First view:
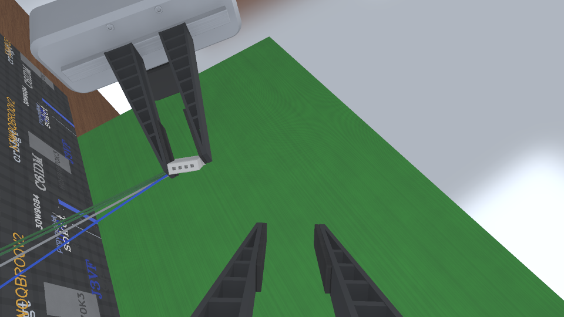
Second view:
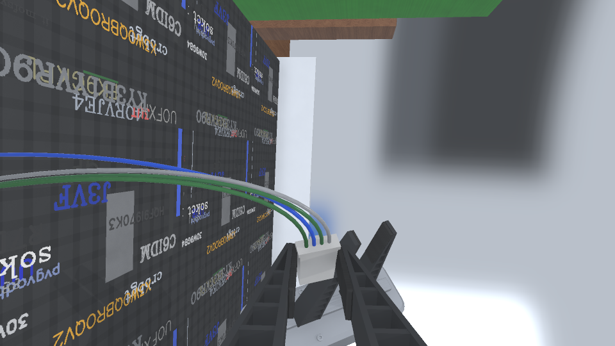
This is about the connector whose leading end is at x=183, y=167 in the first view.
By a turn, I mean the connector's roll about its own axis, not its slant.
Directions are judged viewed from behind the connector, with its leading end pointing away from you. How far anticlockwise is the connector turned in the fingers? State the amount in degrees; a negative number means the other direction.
15
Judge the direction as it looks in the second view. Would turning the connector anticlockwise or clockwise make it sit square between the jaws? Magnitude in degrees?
15° clockwise
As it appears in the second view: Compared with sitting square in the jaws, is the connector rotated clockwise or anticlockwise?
Anticlockwise
